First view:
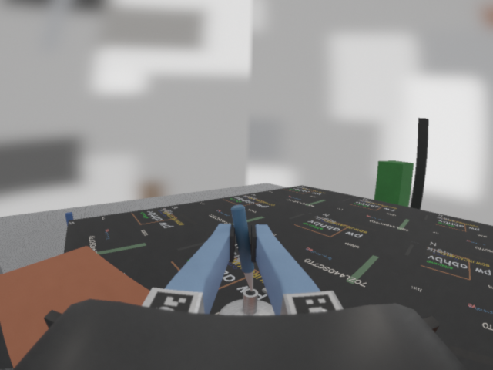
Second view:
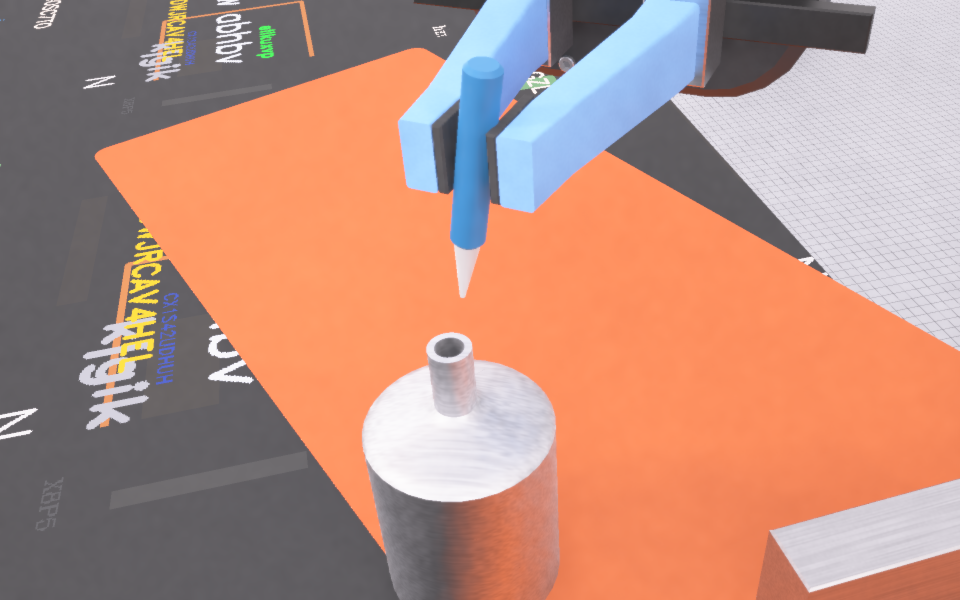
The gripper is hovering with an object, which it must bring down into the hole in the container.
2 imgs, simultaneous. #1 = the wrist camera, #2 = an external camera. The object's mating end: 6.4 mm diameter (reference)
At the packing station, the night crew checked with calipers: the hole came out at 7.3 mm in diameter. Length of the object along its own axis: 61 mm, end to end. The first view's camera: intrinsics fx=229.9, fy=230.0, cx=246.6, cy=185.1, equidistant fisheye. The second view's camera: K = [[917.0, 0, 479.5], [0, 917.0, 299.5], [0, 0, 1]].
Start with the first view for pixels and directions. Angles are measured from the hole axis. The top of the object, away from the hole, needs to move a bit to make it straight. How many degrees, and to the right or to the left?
9.7° to the right
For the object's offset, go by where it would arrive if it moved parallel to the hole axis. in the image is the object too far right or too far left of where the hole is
too far right
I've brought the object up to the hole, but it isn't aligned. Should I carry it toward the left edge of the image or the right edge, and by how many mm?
The left edge, 0.9 mm
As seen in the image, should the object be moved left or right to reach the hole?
Left
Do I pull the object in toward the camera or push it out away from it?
Push it out away from the camera, 9.2 mm.
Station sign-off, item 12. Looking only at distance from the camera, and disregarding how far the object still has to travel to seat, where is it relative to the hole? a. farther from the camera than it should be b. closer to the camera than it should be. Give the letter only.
b
